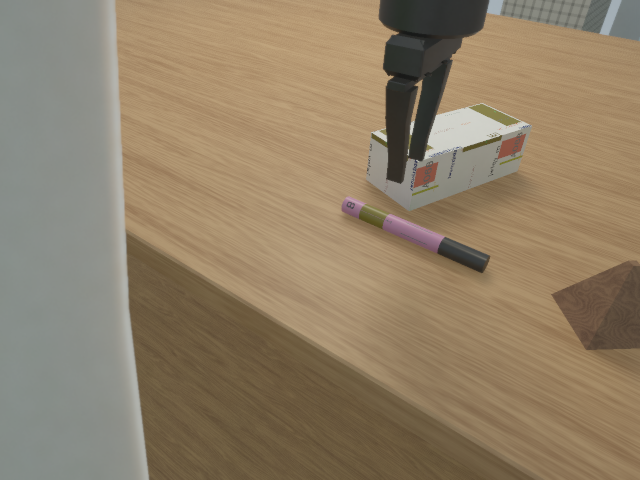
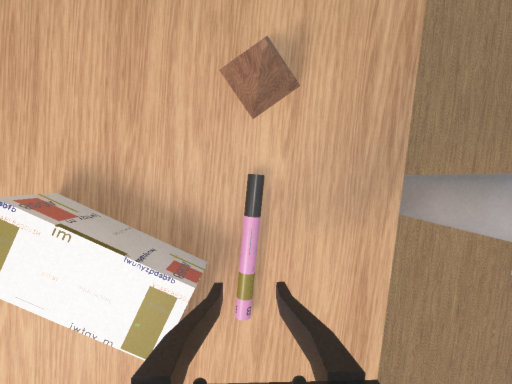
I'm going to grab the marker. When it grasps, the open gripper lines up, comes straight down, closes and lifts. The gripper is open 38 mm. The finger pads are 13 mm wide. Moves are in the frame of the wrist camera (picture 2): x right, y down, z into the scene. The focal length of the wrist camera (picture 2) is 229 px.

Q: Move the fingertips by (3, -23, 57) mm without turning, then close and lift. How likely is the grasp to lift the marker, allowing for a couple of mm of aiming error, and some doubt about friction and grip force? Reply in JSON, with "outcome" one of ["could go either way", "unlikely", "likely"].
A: {"outcome": "could go either way"}
